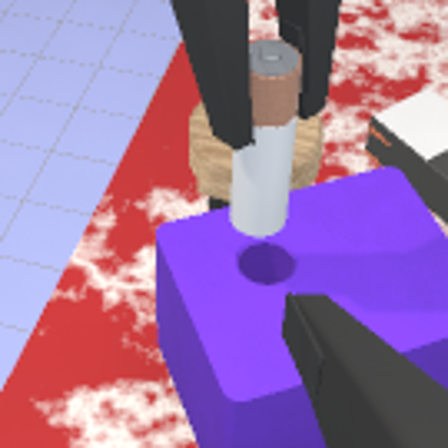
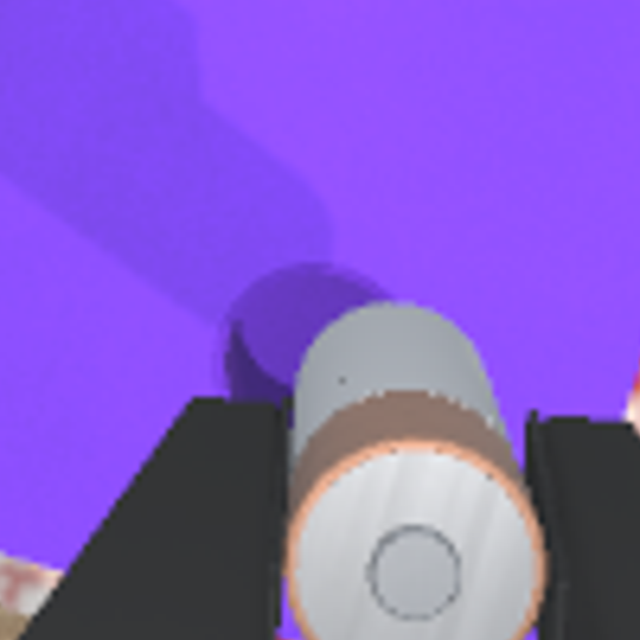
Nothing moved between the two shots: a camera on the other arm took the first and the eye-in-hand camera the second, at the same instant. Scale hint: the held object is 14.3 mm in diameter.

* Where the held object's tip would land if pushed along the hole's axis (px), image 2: (385, 348)
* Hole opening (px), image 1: (266, 260)
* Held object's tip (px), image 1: (258, 216)
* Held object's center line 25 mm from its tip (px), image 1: (264, 142)
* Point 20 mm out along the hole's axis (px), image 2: (313, 412)
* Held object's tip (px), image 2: (392, 397)
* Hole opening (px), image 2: (315, 365)
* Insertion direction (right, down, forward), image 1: [0.08, 0.76, 0.65]
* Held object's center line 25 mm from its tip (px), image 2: (401, 470)
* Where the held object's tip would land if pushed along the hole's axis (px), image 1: (252, 273)
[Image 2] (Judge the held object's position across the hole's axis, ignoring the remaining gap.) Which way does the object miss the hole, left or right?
right
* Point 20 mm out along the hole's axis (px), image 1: (271, 209)
